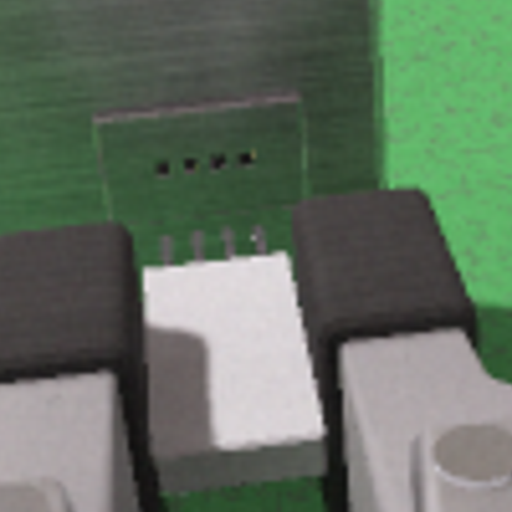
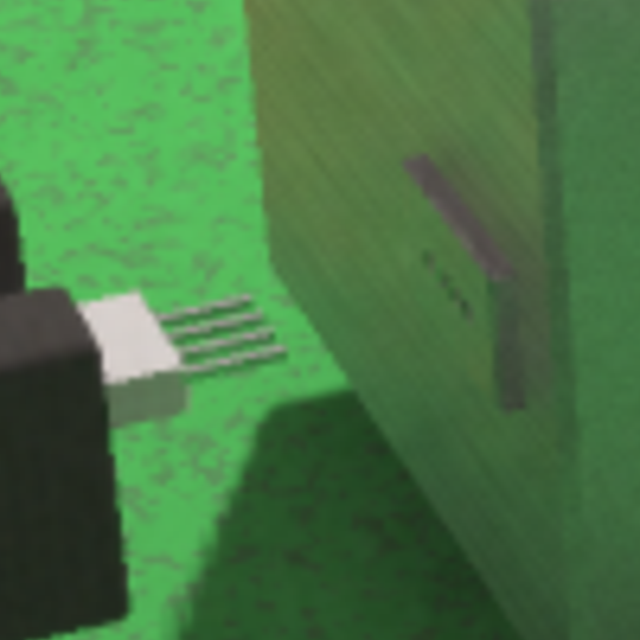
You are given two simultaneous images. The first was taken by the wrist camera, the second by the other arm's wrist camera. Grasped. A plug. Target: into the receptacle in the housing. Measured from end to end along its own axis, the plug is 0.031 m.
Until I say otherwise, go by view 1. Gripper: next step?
It's lined up and straight, so push it straight in.
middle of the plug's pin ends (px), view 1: [212, 233]
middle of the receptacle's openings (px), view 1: [204, 164]
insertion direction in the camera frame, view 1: [-0.12, -0.53, 0.84]
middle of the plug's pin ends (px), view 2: [268, 326]
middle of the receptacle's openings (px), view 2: [447, 285]
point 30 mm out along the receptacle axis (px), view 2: [23, 382]
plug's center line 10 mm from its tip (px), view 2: [126, 359]
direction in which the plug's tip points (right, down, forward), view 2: [0.95, -0.21, 0.24]
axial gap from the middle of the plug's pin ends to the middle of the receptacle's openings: 12.8 mm
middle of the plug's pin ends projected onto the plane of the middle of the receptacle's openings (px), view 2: [447, 285]
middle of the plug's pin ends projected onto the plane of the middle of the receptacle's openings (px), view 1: [203, 165]
